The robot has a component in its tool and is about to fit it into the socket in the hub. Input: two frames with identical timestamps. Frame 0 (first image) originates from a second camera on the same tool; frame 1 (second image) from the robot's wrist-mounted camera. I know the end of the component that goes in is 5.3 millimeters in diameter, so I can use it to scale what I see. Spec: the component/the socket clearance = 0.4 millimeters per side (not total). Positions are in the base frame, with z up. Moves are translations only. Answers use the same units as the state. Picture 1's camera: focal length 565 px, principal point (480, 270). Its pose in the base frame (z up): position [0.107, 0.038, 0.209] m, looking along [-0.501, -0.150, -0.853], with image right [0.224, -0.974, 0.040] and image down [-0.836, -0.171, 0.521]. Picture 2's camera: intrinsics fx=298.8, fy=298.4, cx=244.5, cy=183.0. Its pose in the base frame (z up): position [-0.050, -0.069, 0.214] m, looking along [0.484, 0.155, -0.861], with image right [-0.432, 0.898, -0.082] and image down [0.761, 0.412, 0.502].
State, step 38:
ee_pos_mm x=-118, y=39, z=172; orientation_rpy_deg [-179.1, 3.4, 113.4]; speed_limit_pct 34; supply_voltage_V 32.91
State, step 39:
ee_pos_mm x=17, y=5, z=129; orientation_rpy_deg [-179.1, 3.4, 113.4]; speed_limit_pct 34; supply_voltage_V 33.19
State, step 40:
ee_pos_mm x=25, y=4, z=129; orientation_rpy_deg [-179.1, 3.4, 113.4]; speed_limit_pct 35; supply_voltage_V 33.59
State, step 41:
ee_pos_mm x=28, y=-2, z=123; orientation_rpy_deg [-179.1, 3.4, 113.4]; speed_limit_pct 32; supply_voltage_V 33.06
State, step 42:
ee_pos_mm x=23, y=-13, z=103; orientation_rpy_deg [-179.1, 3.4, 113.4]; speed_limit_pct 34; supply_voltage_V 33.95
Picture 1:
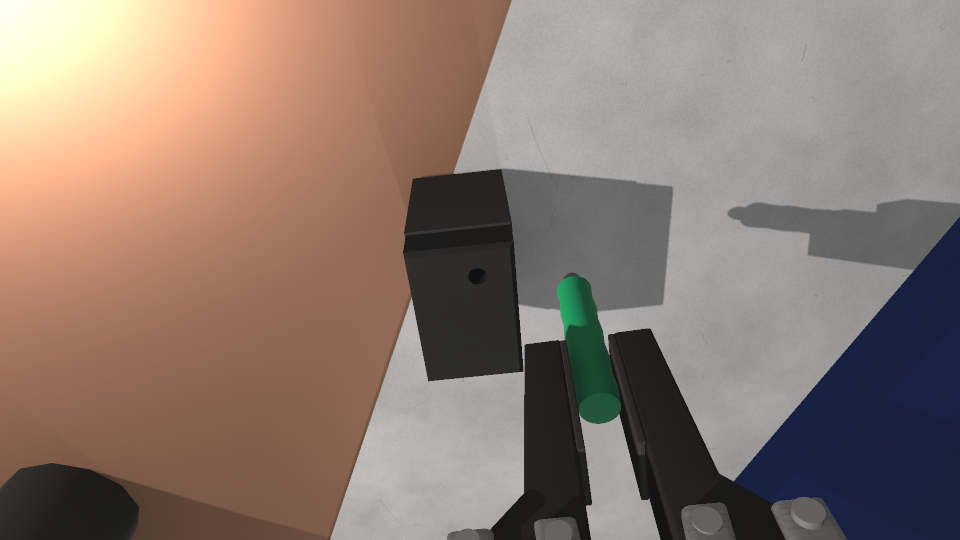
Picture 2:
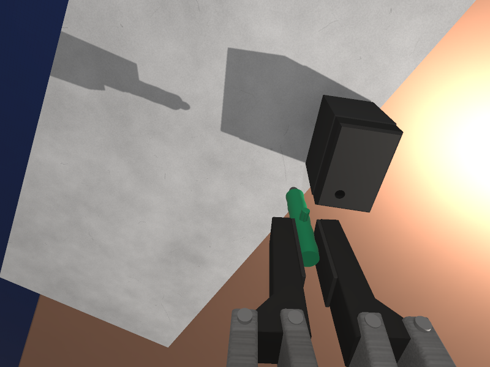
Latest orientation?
[-179.1, 3.4, 113.4]

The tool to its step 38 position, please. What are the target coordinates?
x=-118, y=39, z=172

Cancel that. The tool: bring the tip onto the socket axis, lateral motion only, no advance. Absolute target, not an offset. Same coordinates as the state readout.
x=15, y=14, z=103

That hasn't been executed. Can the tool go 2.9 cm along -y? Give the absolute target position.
x=23, y=-42, z=103
